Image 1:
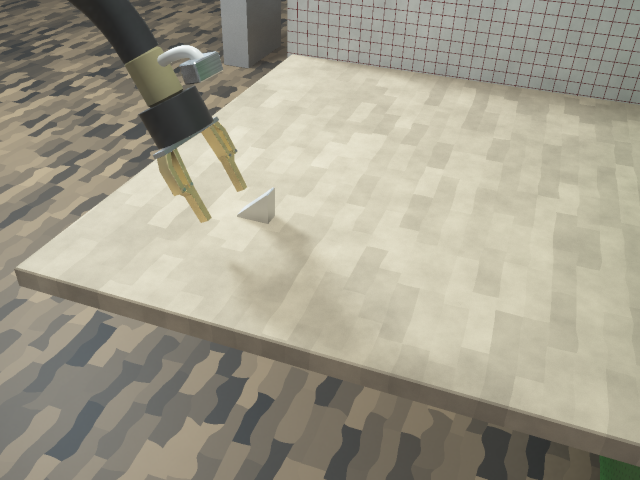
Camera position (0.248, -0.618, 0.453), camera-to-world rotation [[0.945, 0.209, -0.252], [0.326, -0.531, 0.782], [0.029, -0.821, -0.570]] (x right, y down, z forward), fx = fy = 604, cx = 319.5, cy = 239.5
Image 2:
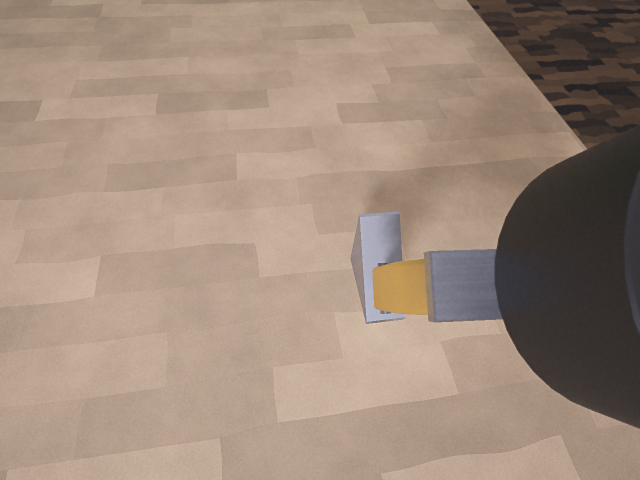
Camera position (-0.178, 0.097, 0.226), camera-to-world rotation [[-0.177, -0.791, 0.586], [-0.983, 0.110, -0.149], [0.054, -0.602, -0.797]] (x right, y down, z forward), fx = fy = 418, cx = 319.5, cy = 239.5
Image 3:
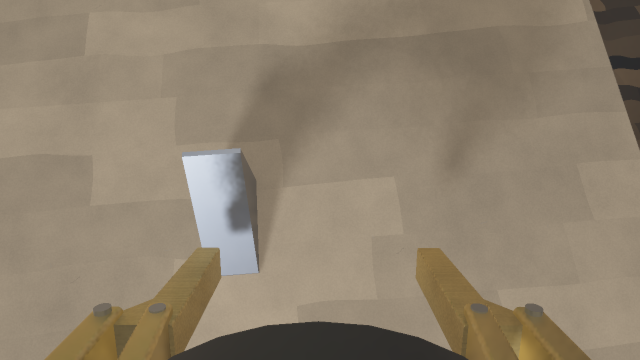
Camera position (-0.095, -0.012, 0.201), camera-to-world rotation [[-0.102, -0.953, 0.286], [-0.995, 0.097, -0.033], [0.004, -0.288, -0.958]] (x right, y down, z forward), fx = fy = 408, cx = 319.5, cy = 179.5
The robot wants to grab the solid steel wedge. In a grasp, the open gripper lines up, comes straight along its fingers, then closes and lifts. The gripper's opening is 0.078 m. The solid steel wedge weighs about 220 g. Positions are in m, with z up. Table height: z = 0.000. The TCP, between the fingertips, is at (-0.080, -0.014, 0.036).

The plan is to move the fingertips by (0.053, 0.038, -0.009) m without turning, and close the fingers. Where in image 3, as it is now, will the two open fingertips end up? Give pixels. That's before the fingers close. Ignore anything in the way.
(136, 156) and (308, 156)

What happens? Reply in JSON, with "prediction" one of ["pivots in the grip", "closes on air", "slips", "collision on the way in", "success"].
{"prediction": "success"}
